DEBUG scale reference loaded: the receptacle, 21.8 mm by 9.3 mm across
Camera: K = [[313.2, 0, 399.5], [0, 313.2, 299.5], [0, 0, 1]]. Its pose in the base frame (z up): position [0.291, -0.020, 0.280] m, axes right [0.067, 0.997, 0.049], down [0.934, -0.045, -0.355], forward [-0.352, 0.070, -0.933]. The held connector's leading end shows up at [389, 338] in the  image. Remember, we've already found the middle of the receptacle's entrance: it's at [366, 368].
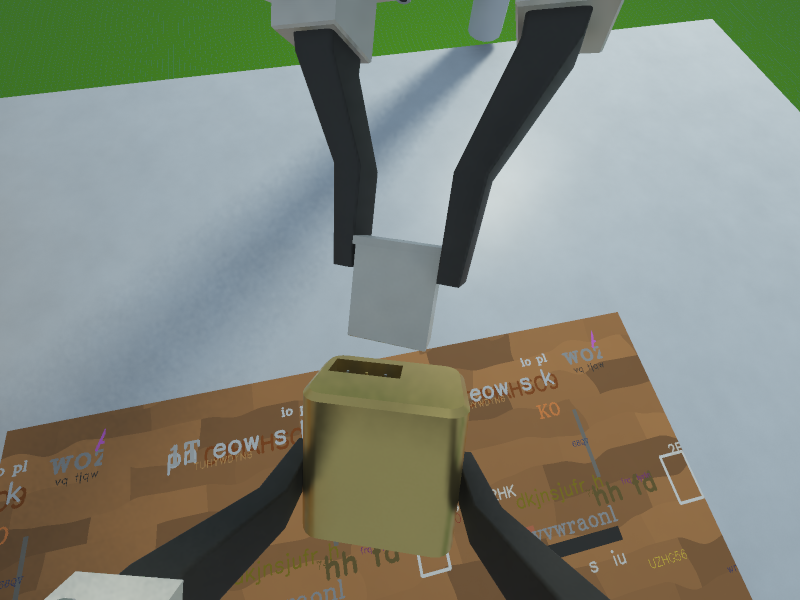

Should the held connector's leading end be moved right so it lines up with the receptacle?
no
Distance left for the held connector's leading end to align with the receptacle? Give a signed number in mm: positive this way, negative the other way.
+6.1
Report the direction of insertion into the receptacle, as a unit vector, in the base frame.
[0.83, -0.10, -0.55]
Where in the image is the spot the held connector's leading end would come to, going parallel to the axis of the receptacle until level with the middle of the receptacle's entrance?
[386, 384]
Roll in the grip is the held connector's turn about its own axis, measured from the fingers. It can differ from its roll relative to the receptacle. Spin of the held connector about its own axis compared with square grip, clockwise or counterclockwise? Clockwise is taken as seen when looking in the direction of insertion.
counterclockwise
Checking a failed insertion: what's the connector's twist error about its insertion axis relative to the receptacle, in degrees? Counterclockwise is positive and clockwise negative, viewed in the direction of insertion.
-8°
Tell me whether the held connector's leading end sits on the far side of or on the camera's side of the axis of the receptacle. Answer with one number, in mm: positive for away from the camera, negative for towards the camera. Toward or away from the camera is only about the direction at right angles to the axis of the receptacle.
-10.3
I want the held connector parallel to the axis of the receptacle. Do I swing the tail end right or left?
left
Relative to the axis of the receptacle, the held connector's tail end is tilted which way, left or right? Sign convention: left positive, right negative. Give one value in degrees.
-3
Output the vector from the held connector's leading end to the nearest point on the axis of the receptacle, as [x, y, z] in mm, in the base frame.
[-6.3, -5.7, -8.4]
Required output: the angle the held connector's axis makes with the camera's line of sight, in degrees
69°
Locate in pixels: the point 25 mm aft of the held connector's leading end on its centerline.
[401, 245]
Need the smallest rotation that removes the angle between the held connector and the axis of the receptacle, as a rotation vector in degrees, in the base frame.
[2, -2, 3]
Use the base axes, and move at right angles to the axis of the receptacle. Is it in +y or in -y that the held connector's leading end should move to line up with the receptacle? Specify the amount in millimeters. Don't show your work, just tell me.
-y, 5.7 mm
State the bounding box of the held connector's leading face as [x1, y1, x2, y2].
[347, 326, 430, 352]
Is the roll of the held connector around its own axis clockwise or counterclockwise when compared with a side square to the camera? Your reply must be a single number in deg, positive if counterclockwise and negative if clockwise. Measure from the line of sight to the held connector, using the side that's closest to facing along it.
-13
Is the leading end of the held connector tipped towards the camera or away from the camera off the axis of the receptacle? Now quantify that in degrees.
away, 2°
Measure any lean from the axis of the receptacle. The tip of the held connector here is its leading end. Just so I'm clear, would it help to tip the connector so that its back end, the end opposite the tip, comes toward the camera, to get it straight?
No
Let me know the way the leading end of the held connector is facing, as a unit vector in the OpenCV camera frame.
[-0.12, 0.96, 0.24]
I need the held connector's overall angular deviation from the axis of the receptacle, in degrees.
4°
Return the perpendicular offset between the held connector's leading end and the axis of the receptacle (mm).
12.0 mm
